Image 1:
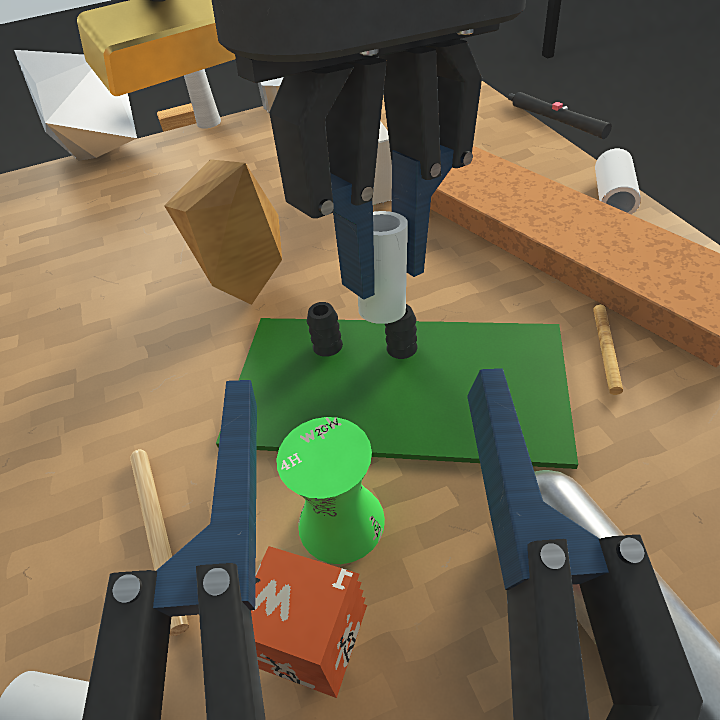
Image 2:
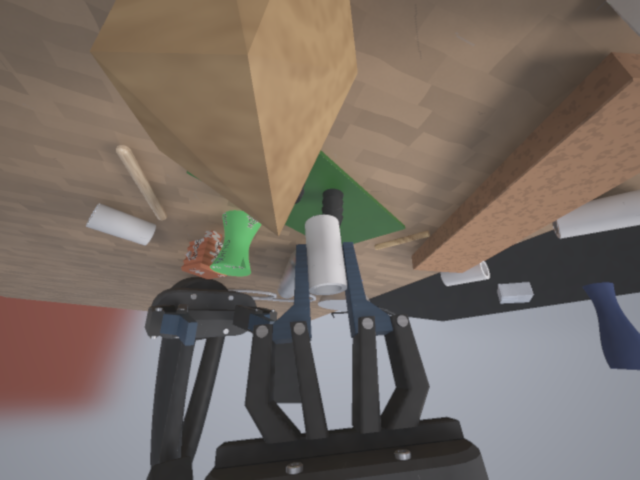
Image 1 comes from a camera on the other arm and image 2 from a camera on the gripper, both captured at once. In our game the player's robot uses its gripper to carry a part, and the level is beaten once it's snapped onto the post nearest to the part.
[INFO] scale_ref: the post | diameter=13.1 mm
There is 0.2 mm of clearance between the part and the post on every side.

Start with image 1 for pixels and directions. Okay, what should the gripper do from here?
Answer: Swing the part's tail end 4° left and 7° towards the camera, pivoting on its leading end. Move the part 7 mm right and 1 mm away from the camera. Then slide it straight on.
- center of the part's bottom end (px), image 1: [382, 310]
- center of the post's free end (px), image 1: [399, 311]
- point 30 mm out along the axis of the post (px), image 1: [395, 249]
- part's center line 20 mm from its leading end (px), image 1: [381, 265]
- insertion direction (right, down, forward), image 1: [0.10, 0.68, 0.73]
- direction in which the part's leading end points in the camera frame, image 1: [0.03, 0.77, 0.64]
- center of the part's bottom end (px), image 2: [321, 223]
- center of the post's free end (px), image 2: [331, 224]
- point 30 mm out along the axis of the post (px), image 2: [329, 275]
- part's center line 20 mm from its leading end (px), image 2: [324, 256]
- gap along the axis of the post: 2 mm
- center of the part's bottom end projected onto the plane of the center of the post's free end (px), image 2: [321, 220]
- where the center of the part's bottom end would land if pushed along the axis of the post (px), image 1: [382, 314]
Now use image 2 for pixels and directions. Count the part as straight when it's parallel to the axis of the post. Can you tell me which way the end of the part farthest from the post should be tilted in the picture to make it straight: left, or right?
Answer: Left
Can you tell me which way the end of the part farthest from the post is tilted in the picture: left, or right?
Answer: Right
